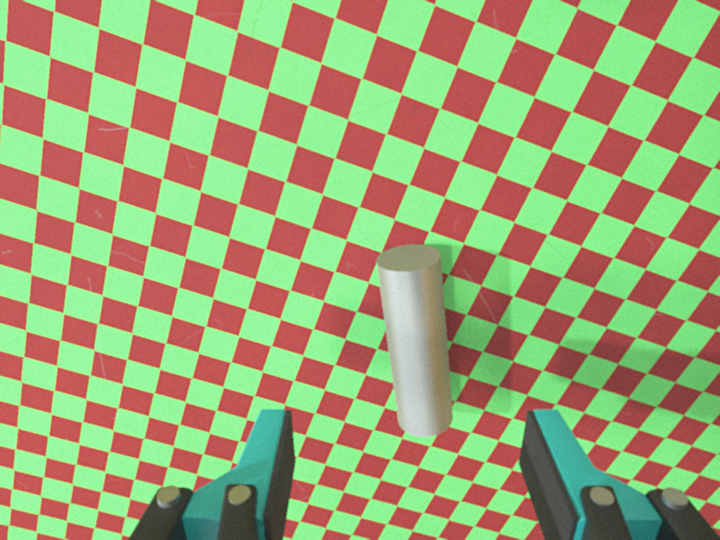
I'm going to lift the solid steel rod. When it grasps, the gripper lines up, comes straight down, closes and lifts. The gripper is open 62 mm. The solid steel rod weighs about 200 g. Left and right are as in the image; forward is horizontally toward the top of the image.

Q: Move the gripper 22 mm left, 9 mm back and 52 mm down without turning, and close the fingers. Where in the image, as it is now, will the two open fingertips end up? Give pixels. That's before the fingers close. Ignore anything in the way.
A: (255, 353) and (421, 353)

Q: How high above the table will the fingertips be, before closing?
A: 12 mm

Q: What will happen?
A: A finger hits the solid steel rod on the way in.

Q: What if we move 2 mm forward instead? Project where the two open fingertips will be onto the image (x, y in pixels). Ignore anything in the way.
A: (293, 430) and (523, 430)

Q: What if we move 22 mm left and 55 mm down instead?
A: (252, 328) and (421, 328)

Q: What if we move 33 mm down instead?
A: (306, 364) and (495, 364)

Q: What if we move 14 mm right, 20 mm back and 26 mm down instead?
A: (348, 425) and (534, 426)

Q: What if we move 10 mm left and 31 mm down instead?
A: (276, 367) and (466, 367)

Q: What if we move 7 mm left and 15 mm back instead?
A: (272, 474) and (490, 475)

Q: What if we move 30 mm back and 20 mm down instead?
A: (306, 462) and (493, 463)
